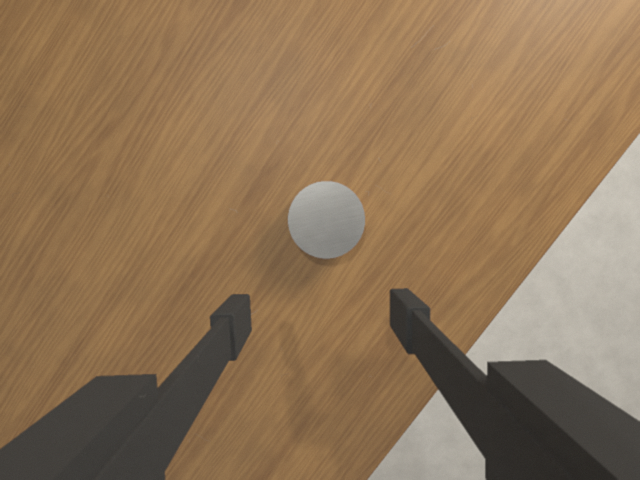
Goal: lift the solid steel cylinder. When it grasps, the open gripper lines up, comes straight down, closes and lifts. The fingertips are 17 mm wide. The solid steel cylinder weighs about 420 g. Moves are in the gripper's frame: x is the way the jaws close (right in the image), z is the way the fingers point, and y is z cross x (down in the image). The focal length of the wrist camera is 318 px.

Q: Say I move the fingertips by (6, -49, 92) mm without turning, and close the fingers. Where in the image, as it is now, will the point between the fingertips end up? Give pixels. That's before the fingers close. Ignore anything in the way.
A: (324, 211)

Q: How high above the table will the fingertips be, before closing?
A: 7 mm

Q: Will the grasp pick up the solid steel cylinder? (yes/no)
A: yes
